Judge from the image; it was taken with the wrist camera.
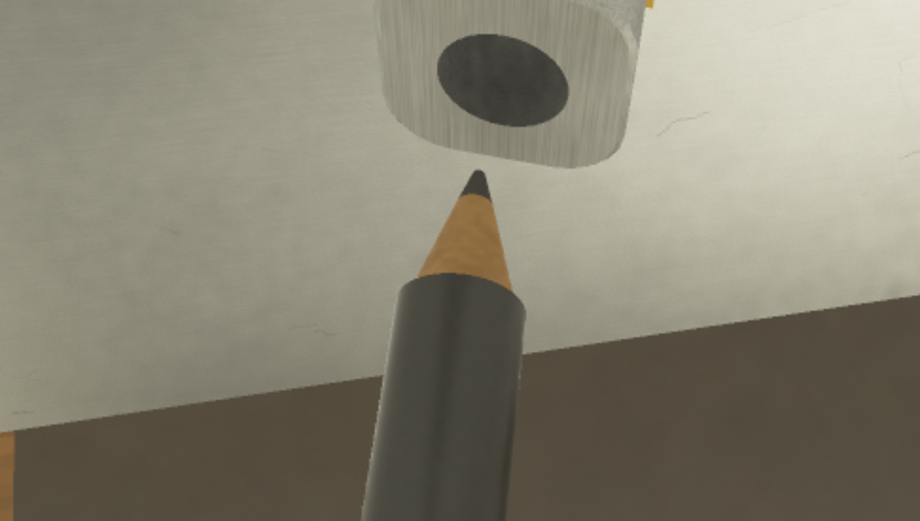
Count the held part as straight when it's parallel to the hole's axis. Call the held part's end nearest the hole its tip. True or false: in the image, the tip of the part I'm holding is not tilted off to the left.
False
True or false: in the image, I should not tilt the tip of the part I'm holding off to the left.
True
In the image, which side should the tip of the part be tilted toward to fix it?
Right
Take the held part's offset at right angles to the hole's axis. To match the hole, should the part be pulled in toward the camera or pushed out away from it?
Pulled in
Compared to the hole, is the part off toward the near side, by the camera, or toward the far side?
Toward the far side, 4.3 mm.
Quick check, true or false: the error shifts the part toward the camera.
False
